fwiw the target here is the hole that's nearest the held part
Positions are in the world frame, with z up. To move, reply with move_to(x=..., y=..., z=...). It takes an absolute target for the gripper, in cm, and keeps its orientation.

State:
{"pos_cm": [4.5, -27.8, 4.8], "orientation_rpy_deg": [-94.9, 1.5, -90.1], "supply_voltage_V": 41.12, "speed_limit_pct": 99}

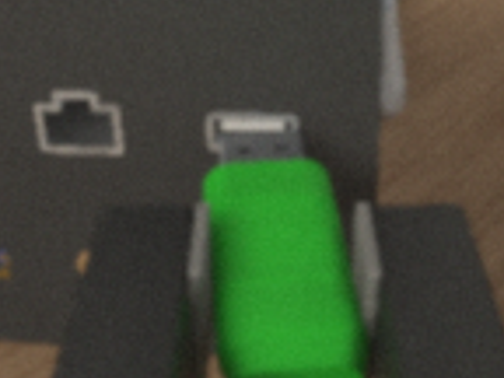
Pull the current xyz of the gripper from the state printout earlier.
[4.5, -27.8, 4.8]
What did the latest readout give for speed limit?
99%
